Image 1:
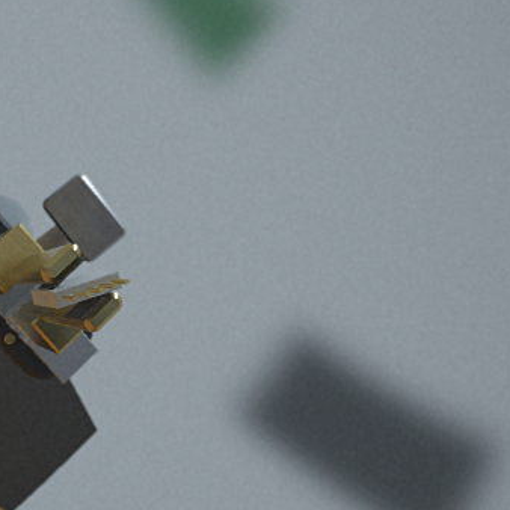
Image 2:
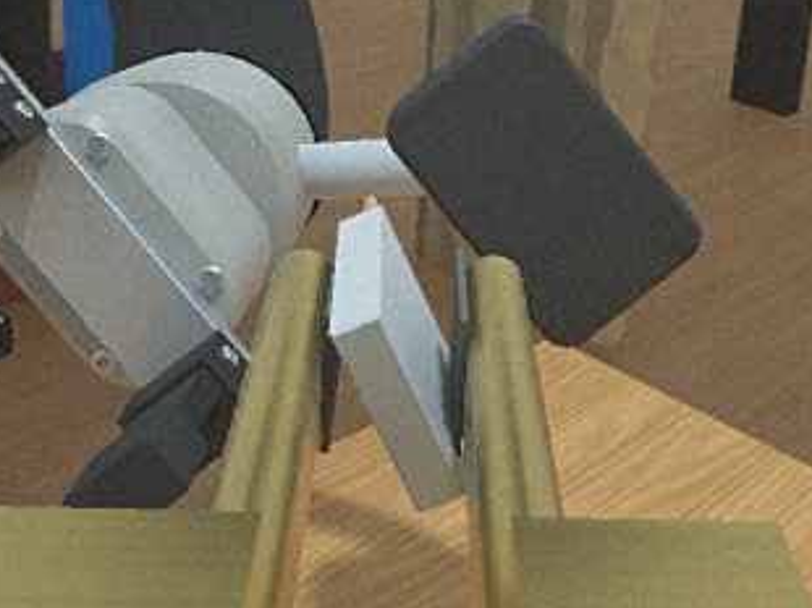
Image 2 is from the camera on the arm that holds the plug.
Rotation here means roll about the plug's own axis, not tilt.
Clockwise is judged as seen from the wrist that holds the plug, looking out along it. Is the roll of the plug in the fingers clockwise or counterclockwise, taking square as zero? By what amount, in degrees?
counterclockwise, 26°
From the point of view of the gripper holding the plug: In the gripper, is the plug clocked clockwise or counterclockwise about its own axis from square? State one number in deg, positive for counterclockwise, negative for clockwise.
+26
